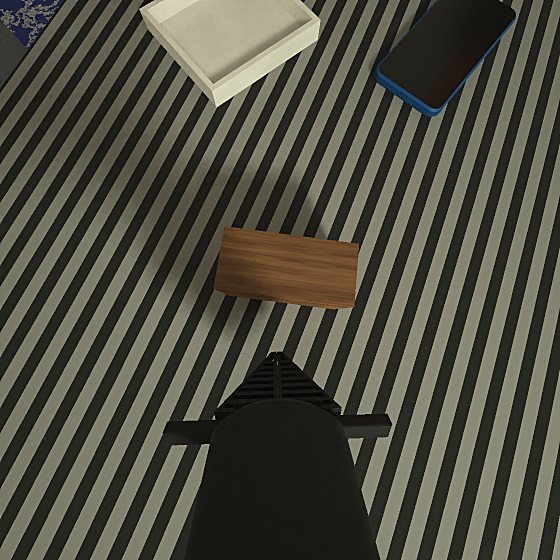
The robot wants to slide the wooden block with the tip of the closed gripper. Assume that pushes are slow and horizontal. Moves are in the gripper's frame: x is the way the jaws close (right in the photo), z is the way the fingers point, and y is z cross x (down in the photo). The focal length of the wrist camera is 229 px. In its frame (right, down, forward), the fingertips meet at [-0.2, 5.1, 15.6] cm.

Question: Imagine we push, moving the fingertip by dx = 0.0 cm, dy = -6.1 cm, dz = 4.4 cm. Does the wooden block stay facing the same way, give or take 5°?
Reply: No

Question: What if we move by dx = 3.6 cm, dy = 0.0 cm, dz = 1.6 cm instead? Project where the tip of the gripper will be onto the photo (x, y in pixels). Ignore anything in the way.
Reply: [324, 336]
